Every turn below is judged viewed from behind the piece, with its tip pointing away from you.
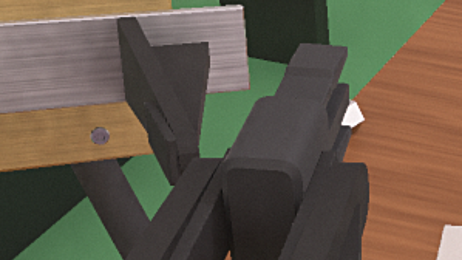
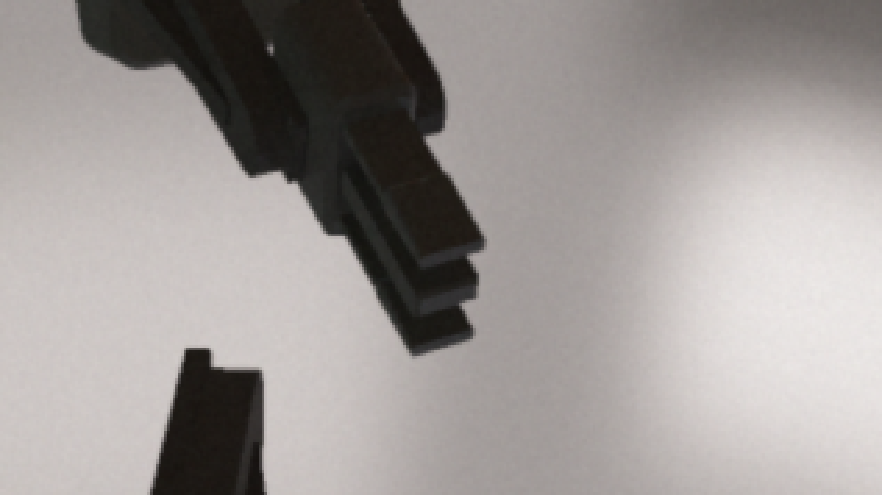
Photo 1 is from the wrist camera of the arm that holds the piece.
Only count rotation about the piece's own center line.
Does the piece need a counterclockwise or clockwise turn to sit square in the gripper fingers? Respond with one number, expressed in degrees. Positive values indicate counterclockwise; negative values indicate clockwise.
3
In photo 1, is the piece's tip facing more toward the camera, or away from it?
away
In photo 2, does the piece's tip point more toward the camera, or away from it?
toward
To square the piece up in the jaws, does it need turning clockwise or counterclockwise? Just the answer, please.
counterclockwise
